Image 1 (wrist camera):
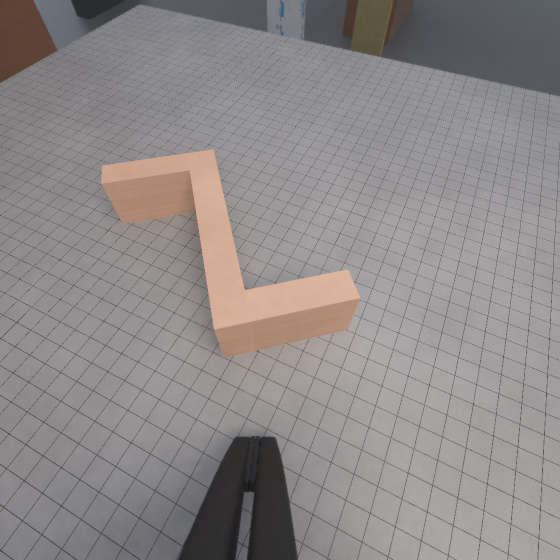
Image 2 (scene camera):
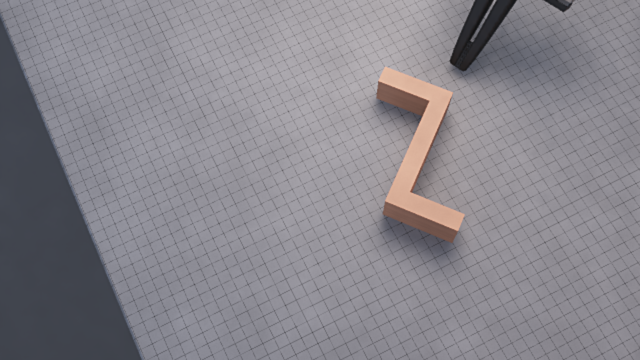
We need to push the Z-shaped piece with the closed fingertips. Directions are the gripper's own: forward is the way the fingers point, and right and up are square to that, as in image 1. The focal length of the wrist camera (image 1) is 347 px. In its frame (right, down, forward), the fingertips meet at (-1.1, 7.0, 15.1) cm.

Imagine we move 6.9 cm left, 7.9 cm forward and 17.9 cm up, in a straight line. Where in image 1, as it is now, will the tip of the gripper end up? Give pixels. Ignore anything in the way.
(149, 88)

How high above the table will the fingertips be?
5.9 cm

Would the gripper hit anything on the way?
Yes

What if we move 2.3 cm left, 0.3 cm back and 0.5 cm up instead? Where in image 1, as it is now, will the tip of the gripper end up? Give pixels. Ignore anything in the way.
(199, 432)

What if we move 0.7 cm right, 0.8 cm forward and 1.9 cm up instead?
(271, 392)
